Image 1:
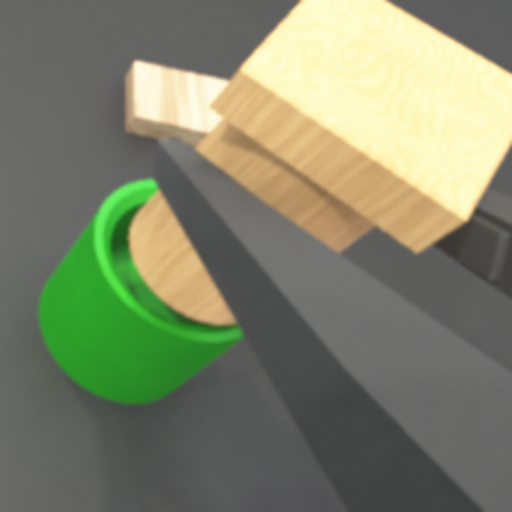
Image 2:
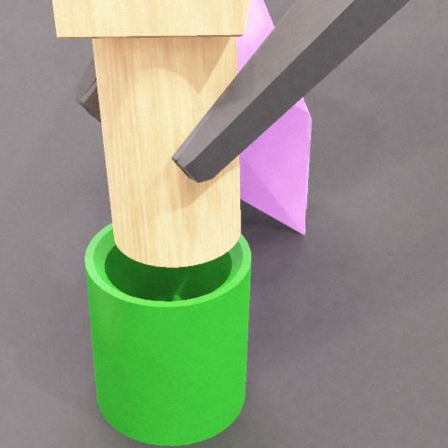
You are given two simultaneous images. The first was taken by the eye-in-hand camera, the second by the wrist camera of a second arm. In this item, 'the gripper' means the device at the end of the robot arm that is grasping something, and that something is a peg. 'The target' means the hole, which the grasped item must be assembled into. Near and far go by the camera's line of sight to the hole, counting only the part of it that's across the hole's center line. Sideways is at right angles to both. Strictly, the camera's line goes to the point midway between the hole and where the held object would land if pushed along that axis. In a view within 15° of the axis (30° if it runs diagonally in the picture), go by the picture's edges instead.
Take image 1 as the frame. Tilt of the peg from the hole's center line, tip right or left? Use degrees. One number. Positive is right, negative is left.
-1
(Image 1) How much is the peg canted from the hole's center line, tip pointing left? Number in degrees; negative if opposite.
1
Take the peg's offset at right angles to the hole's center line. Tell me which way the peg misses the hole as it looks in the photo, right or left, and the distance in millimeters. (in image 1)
Right, 1.9 millimeters
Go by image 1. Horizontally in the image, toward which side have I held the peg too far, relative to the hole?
The right.
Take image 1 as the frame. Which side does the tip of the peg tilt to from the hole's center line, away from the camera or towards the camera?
towards
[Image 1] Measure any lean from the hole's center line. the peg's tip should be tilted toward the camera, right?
no
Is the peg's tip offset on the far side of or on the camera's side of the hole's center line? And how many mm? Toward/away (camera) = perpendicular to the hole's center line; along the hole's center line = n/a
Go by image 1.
camera's side, 1.4 mm
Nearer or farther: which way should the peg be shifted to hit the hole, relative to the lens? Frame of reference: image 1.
Farther
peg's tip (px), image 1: [197, 258]
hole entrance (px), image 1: [182, 255]
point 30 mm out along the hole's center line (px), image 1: [265, 170]
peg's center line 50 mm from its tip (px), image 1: [383, 87]
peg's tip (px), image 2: [177, 231]
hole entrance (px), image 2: [167, 254]
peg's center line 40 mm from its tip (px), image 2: [163, 22]
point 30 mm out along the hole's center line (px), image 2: [164, 109]
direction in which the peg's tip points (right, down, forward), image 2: [0.07, 0.82, 0.56]
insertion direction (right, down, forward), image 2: [0.02, 0.81, 0.59]
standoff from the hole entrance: 4.2 mm
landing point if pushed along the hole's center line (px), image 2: [177, 249]
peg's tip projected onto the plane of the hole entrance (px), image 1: [187, 268]
